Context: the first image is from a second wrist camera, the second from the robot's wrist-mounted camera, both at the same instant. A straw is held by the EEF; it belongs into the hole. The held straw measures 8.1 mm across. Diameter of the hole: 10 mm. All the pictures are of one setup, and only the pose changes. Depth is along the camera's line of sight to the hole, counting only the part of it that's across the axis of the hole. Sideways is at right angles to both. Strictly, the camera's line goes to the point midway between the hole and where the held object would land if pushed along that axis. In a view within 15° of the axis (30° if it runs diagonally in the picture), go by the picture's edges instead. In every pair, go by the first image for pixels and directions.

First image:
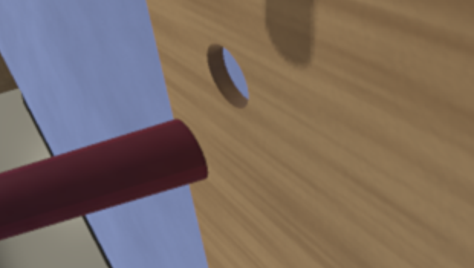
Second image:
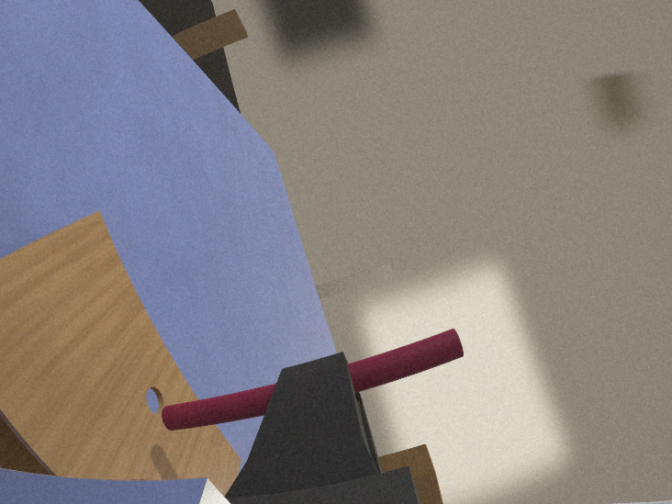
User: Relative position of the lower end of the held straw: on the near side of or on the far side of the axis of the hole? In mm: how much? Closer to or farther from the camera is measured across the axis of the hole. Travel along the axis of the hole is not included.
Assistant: 10 mm to the near side
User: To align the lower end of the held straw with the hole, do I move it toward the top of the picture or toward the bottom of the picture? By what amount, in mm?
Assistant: 8 mm up
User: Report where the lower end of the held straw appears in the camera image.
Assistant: (189, 148)

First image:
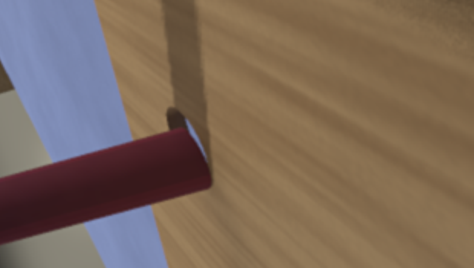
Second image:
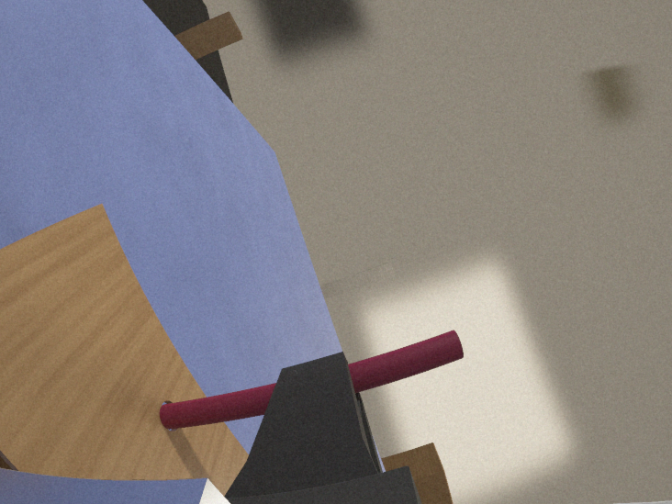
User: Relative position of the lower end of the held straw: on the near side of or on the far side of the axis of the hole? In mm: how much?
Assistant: 1 mm to the near side
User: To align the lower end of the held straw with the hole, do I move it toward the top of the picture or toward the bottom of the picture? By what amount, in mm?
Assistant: 2 mm up
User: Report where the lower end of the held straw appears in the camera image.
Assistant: (193, 158)

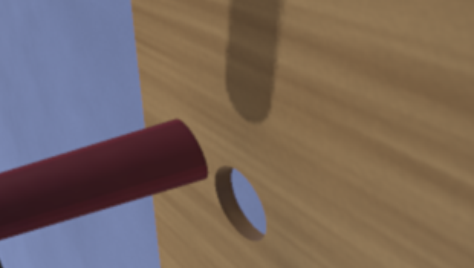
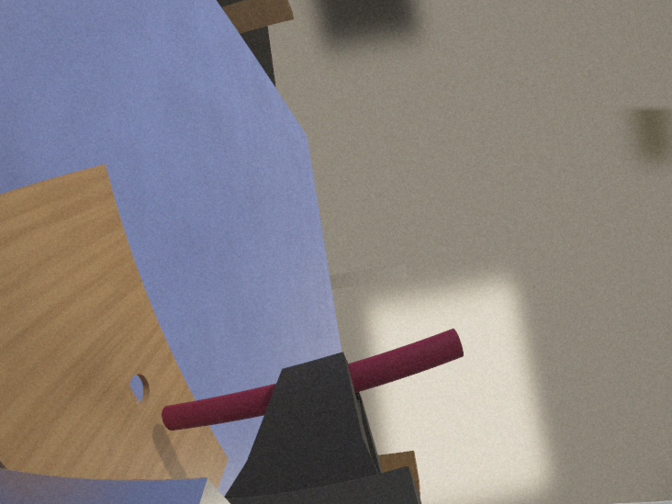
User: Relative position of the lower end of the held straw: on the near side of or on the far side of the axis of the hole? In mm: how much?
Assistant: 7 mm to the near side
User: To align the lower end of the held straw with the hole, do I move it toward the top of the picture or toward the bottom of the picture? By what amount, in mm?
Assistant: 8 mm down
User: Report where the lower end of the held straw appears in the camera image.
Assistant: (189, 148)
